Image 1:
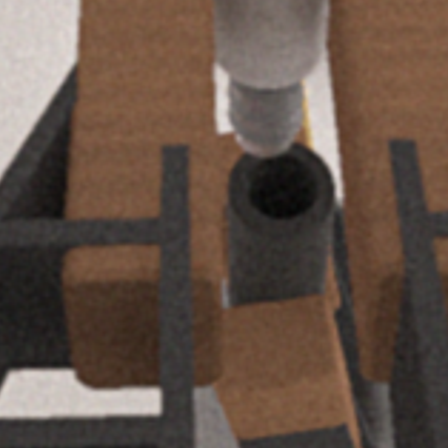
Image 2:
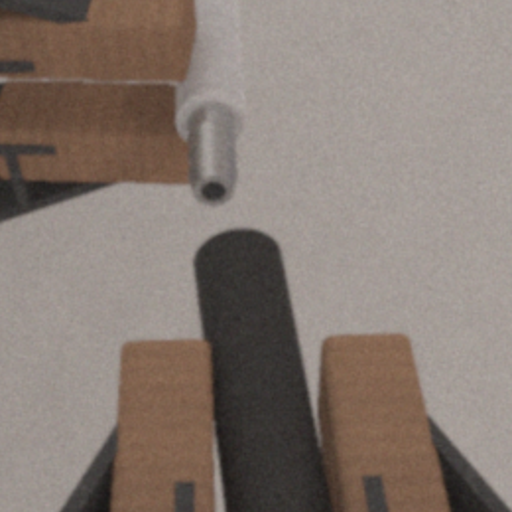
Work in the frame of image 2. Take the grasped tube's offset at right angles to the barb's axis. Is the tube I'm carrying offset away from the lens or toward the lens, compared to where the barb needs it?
It's offset toward the lens.
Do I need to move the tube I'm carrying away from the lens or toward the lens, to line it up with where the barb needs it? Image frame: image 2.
I need to move it away from the lens.
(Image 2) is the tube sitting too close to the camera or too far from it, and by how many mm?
too close to the camera, 2.0 mm
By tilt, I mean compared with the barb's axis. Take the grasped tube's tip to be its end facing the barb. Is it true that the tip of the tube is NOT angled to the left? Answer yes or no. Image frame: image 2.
no
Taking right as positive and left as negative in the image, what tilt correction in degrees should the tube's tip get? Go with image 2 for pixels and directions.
5°
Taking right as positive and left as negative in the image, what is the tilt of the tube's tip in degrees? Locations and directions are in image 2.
-5°
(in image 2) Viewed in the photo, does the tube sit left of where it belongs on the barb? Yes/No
No
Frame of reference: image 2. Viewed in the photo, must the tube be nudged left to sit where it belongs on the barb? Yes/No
Yes
